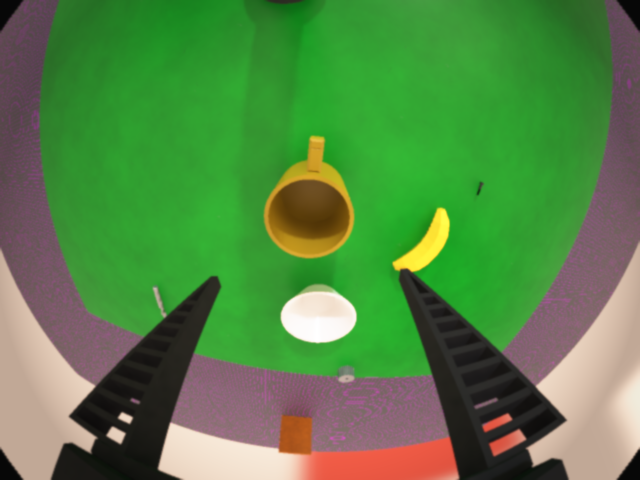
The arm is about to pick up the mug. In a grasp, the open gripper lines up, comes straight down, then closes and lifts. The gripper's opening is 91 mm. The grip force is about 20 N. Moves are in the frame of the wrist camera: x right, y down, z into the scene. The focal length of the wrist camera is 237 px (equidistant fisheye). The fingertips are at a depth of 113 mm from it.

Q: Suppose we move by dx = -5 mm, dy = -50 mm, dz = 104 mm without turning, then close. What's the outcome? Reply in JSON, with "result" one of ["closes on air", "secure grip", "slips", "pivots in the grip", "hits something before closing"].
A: {"result": "secure grip"}

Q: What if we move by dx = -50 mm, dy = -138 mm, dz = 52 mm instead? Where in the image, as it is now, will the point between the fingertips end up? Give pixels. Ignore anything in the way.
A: (251, 95)

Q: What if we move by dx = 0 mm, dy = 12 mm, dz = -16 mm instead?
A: (304, 314)

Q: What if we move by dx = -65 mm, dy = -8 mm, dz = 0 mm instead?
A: (185, 259)

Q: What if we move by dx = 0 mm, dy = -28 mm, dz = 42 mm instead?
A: (310, 226)

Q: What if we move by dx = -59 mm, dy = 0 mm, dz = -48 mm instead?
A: (134, 294)

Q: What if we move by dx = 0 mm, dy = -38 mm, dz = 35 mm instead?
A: (309, 209)

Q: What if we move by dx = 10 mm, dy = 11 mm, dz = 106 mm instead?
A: (323, 273)

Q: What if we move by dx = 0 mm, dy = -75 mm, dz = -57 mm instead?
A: (298, 53)
